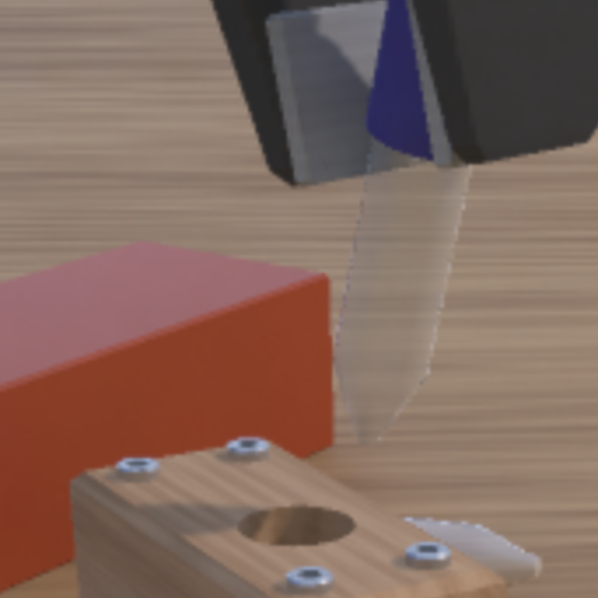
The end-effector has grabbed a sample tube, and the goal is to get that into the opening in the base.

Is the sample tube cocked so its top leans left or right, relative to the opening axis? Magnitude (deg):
right, 11 degrees
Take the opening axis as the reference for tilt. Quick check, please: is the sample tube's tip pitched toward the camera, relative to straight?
No
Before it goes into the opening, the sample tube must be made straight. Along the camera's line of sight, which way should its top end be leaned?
Away from the camera
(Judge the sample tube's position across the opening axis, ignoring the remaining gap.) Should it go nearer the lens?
Yes
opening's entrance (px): (296, 525)
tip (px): (365, 439)
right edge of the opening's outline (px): (355, 524)
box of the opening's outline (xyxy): [237, 506, 355, 546]
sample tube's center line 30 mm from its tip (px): (421, 158)
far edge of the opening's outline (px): (296, 506)
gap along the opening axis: 7.7 mm
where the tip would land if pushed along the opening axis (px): (367, 512)
